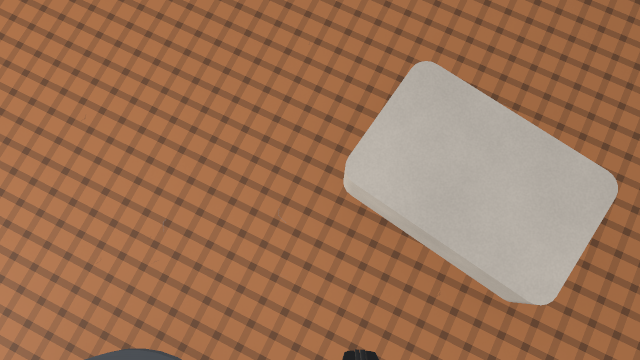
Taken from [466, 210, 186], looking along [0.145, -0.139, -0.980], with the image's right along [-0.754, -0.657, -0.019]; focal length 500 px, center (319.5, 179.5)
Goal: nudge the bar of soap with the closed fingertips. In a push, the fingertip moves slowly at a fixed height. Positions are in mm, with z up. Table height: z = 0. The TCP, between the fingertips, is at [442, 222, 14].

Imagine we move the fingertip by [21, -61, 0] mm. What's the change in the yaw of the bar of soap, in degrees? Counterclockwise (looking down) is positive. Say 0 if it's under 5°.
-20

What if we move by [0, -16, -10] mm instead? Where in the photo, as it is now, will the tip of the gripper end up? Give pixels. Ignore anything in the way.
[386, 318]

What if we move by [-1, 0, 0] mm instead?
[361, 359]
